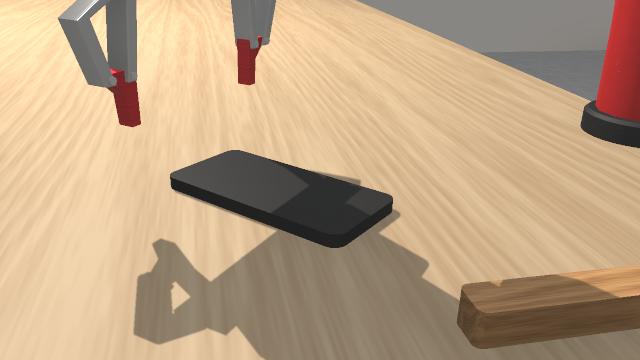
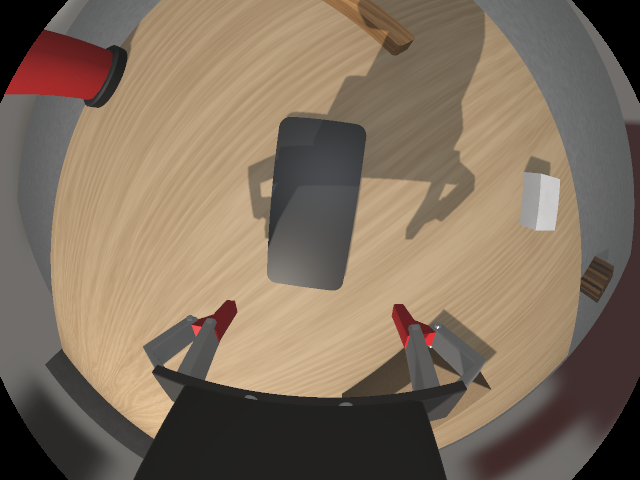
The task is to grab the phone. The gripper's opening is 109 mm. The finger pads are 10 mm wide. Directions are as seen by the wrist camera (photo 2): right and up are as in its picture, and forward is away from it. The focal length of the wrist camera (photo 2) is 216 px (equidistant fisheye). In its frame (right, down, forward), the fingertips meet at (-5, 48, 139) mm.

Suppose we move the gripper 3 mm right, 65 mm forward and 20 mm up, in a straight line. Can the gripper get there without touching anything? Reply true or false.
false

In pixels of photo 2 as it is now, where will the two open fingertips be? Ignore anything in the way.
(262, 268) and (374, 269)

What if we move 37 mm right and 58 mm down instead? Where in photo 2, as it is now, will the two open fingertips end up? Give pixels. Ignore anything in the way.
(291, 378) and (427, 372)

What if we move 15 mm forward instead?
(243, 301) and (386, 304)
